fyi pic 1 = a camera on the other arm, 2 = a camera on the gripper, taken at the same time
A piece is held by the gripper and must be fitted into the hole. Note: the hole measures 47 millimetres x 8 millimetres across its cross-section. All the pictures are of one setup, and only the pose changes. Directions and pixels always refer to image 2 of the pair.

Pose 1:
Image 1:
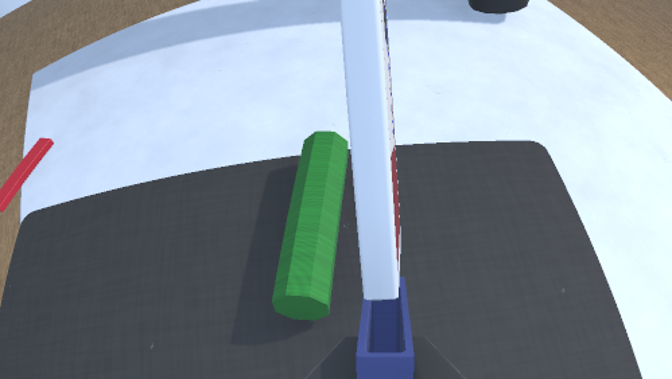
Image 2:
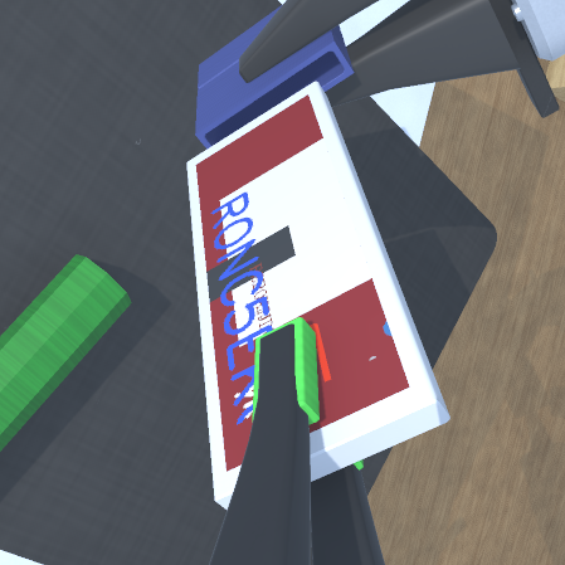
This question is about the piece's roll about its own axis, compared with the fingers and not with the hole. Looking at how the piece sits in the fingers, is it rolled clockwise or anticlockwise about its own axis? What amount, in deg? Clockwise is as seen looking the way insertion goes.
Clockwise, 2.3°
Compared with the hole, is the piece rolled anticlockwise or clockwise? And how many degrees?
Clockwise, 2.6°
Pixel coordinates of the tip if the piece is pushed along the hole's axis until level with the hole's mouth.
(254, 116)

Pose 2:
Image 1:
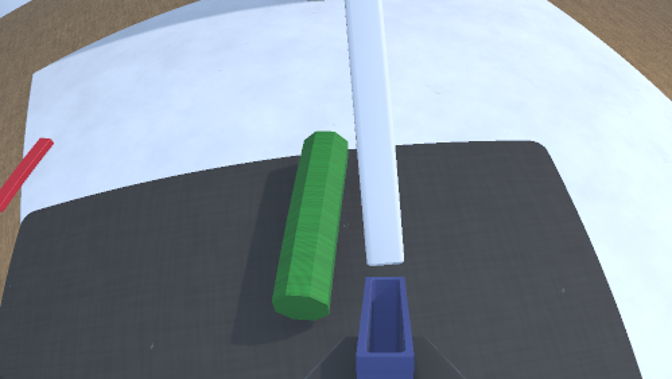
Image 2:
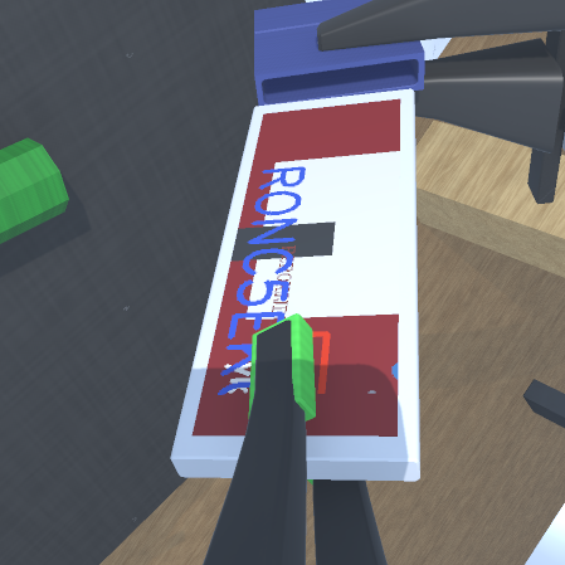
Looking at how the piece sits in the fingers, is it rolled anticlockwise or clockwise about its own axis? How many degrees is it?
Clockwise, 24.0°
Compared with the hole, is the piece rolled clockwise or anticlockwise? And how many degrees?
Anticlockwise, 3.4°
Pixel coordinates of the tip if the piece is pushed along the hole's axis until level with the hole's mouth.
(329, 87)

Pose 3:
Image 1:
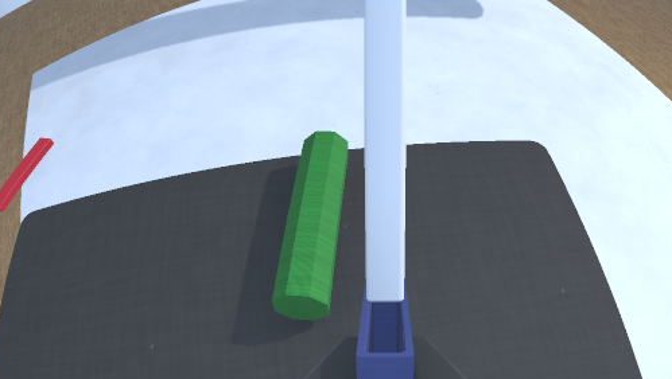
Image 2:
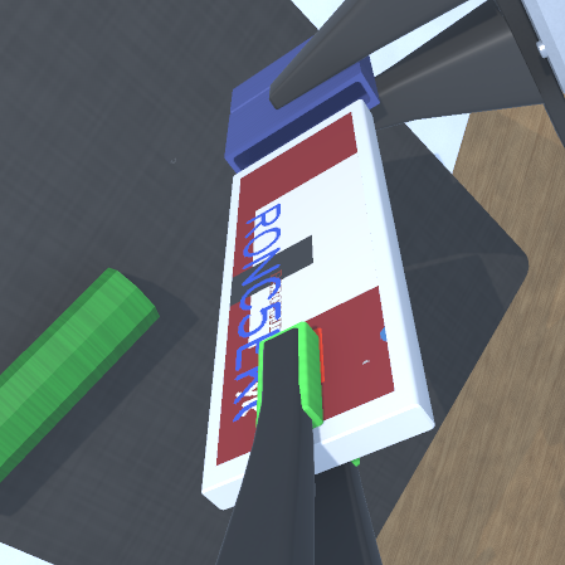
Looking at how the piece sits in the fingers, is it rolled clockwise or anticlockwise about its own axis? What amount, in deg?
0.0°
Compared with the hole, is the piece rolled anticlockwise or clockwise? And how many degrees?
0.0°
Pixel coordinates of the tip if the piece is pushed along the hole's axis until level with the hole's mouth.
(299, 131)

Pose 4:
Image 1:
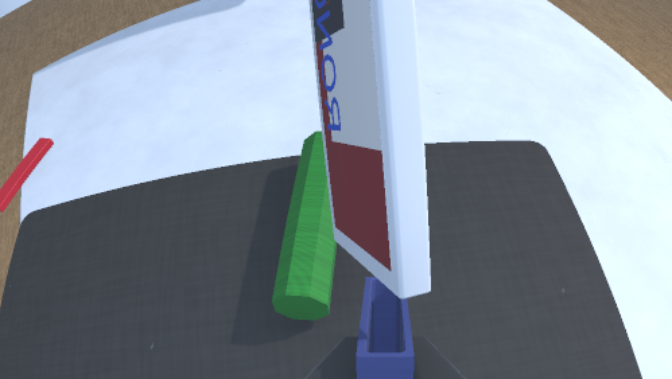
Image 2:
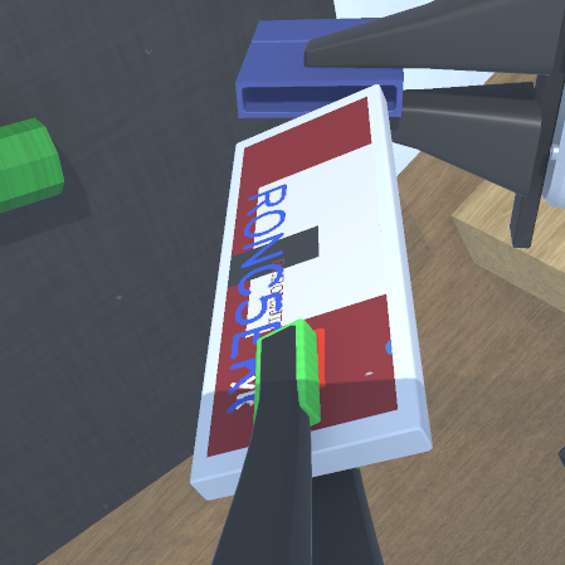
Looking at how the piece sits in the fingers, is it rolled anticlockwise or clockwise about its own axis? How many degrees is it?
Clockwise, 7.9°
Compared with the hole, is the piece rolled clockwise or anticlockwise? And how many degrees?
Anticlockwise, 22.6°
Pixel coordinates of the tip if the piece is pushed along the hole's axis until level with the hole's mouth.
(312, 107)

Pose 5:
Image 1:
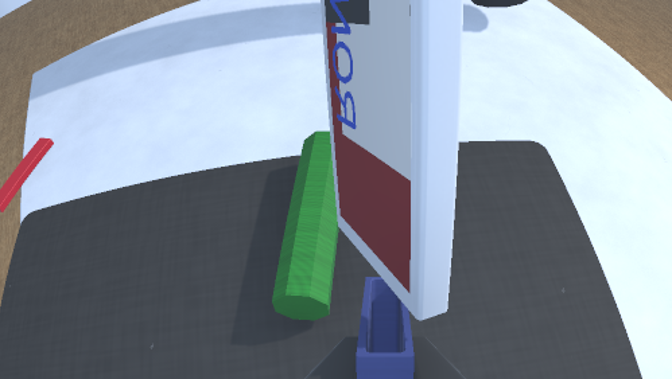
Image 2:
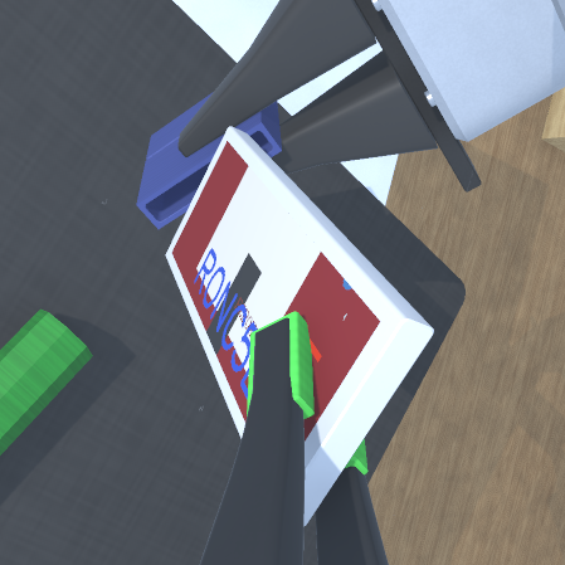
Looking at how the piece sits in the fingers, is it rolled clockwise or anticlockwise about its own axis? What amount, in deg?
Anticlockwise, 25.8°
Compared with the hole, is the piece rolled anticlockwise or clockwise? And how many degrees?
Anticlockwise, 25.6°
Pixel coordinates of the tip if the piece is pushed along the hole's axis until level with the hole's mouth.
(207, 178)

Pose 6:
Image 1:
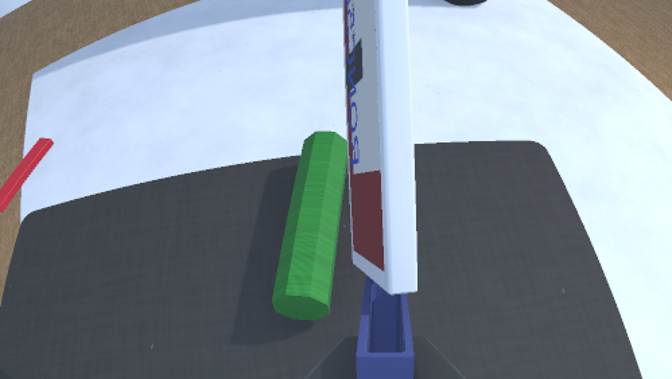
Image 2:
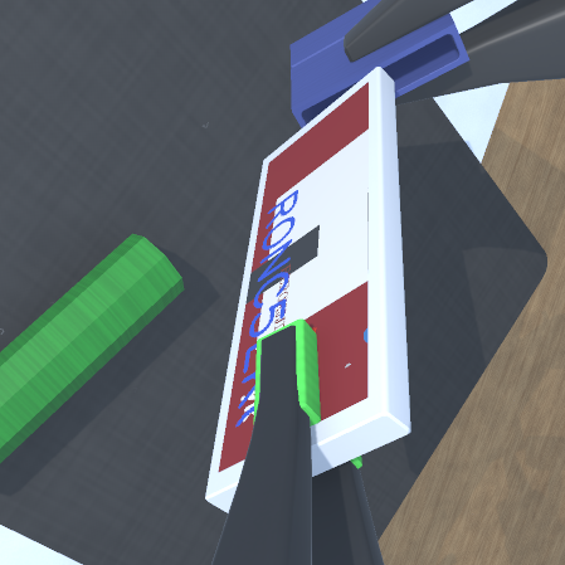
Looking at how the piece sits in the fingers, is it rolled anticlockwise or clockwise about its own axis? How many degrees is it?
Anticlockwise, 10.8°
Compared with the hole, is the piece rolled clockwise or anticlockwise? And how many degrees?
Anticlockwise, 15.1°
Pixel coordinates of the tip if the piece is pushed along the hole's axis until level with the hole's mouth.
(324, 119)
